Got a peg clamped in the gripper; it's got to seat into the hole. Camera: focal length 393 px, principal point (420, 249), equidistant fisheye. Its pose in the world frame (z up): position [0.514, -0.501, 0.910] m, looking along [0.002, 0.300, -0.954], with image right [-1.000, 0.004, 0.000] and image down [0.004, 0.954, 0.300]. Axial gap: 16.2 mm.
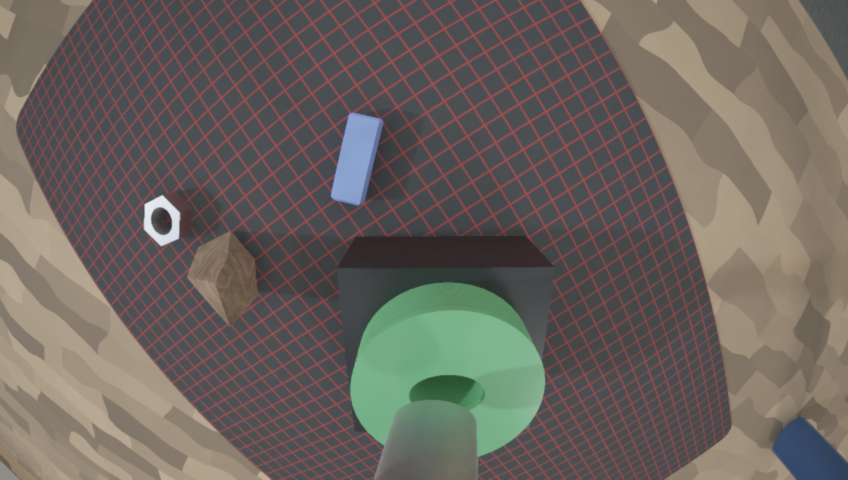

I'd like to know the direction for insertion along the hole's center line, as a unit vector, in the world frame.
[0.00, 0.00, -1.00]
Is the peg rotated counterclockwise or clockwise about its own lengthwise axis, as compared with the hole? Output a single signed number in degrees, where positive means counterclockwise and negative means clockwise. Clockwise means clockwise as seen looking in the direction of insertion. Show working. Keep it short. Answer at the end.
Across its tip, its midline runs from (397, 419) to (472, 423)
Matched to the hole, that would run from (397, 419) to (472, 423)
So it's rolled about 0°
Final answer: 0
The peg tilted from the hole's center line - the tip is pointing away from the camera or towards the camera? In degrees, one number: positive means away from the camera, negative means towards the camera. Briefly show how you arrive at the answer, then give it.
If it were straight, the peg would be seen about 43° from end-on
It's seen about 35° from end-on
Its back end leans 43 - 35 = 8° towards the camera, so its tip points away from the camera
Final answer: 8
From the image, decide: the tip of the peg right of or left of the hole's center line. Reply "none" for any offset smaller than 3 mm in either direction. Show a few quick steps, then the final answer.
Tip at (434, 421), hole at (447, 395)
Gap along the axis ≈ 16.2 mm
Pushed straight in, it lands at (433, 394)
Its miss has a component of 13.3 px left
Scale that way ≈ 2.56 px/mm
Offset = 13.3 / 2.56 = 5.2 mm
Final answer: left
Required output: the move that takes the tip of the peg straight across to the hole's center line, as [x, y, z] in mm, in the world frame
[-5.2, 0.7, 0.0]
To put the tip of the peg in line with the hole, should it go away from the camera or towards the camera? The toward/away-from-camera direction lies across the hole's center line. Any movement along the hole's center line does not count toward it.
away
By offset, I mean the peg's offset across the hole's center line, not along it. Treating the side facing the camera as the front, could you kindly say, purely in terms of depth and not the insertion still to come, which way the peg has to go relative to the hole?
Toward the back
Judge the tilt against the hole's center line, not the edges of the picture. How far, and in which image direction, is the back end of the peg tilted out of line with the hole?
6° to the left
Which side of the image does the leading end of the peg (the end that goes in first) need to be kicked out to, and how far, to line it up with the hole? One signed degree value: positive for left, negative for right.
6°
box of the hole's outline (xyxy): [409, 374, 484, 415]
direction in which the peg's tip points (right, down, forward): [0.11, -0.16, 0.98]
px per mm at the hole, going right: 2.6
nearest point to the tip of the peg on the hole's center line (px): (449, 423)
